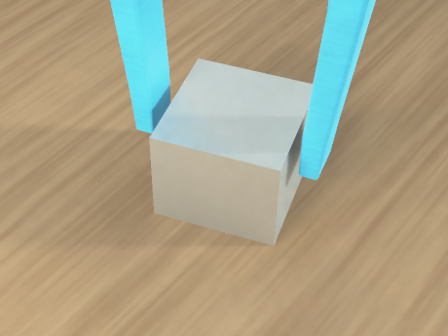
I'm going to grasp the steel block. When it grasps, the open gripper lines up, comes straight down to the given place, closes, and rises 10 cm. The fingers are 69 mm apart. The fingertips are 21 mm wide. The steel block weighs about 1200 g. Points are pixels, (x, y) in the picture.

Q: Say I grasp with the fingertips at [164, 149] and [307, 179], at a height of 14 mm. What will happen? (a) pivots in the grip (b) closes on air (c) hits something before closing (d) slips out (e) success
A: e
